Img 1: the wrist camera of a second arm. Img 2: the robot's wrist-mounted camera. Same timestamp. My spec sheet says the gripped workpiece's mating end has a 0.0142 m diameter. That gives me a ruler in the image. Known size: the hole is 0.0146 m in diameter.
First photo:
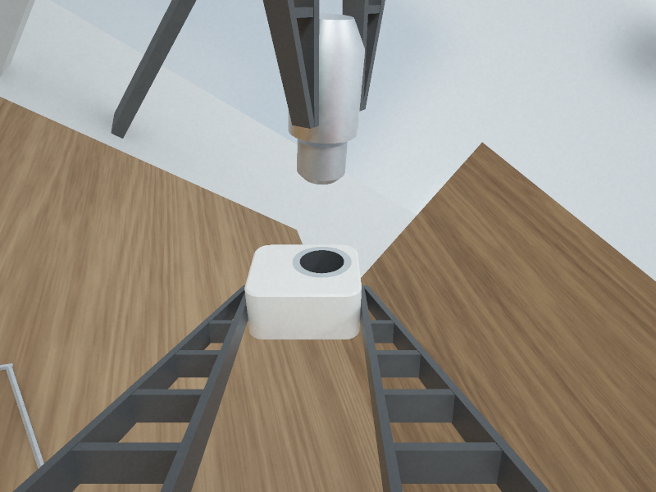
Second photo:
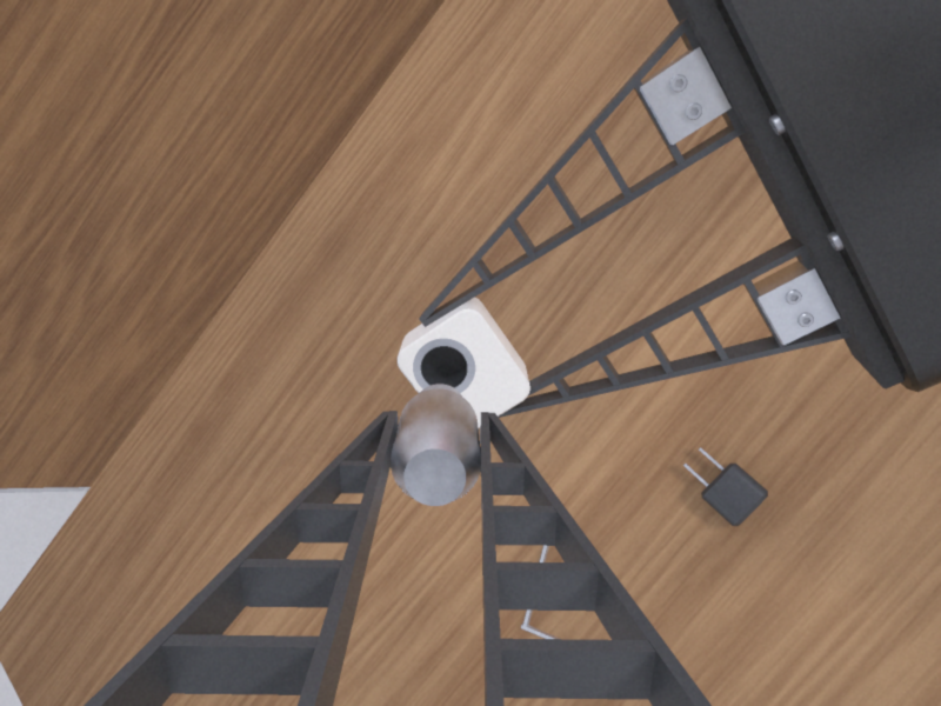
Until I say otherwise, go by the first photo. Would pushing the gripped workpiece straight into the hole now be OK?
No. Tilt the gripped workpiece's rear end 3° left and 4° away from the camera, pivoting on its tip. Then guide it straight in.
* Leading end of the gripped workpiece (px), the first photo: (320, 177)
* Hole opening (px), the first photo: (321, 261)
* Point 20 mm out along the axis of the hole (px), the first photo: (321, 205)
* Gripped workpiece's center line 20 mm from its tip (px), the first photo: (323, 109)
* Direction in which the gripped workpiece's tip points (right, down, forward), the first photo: [-0.05, 0.83, 0.55]
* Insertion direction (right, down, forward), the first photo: [0.00, 0.87, 0.49]
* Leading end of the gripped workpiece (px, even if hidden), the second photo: (440, 407)
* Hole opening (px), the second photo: (444, 368)
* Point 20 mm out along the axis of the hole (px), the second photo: (441, 393)
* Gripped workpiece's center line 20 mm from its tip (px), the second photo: (437, 435)
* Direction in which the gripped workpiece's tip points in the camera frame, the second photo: [-0.02, -0.25, 0.97]
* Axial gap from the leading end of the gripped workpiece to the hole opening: 29.1 mm
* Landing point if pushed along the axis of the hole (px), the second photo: (444, 368)
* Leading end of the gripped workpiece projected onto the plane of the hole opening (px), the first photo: (321, 261)
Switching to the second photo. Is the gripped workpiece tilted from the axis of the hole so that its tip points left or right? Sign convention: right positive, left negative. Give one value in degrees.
-1
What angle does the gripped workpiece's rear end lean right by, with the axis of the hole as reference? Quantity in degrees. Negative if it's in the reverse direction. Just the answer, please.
1
